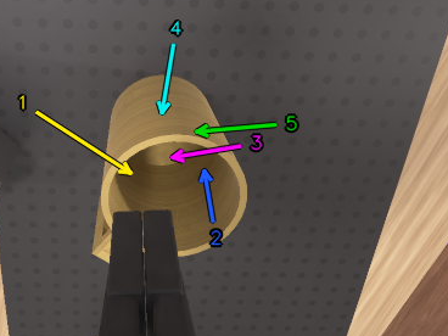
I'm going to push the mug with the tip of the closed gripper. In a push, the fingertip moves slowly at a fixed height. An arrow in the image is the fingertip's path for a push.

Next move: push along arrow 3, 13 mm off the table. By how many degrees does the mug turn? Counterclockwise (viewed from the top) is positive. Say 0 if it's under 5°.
-19
